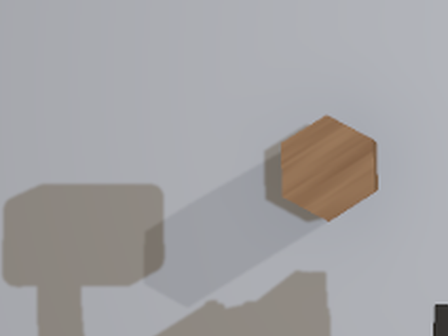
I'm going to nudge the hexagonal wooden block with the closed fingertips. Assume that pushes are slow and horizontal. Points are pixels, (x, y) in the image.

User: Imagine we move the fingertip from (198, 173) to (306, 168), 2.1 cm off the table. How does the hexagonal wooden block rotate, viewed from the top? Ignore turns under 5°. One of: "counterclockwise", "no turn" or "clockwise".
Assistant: no turn
